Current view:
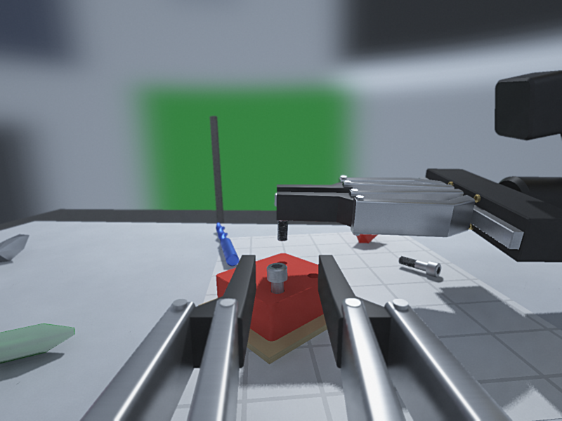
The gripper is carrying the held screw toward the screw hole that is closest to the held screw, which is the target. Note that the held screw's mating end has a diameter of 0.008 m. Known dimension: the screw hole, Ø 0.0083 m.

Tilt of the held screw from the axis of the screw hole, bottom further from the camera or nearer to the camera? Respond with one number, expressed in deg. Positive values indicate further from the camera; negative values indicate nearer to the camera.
+8
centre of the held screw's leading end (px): [282, 239]
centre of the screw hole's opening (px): [281, 263]
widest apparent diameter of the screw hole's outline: 11 px
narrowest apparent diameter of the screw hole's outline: 4 px
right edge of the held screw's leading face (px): [287, 239]
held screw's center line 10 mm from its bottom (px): [282, 226]
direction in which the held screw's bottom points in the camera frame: [-0.02, 0.94, 0.34]
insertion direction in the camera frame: [0.03, 0.98, 0.21]
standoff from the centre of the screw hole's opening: 18.5 mm
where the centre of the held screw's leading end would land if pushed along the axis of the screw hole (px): [283, 263]
